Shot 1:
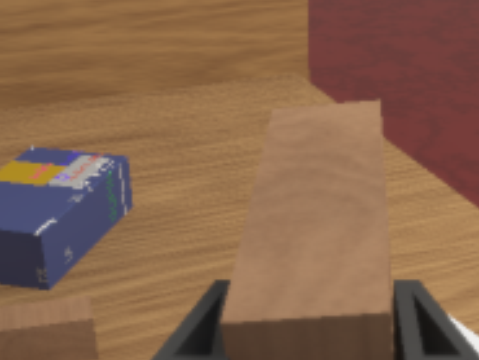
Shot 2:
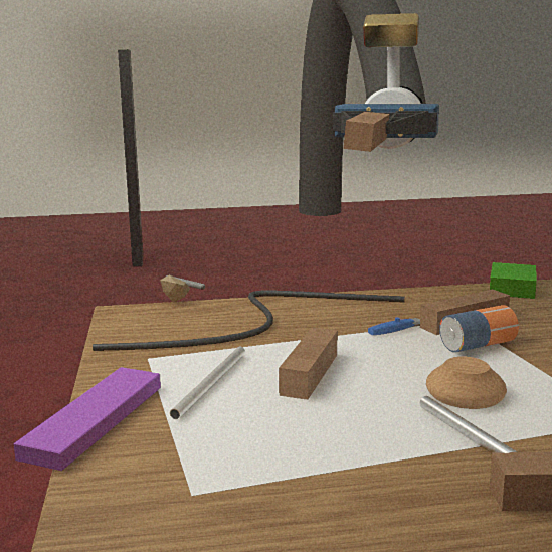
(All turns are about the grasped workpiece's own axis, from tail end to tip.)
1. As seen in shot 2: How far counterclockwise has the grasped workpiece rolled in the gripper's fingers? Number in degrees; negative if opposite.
-6
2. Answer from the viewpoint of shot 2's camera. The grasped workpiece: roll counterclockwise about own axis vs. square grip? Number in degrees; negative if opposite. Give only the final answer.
-6
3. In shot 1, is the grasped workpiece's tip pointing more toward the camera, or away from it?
Away
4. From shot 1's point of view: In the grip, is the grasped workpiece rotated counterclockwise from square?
Yes
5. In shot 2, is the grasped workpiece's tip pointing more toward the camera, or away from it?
Toward
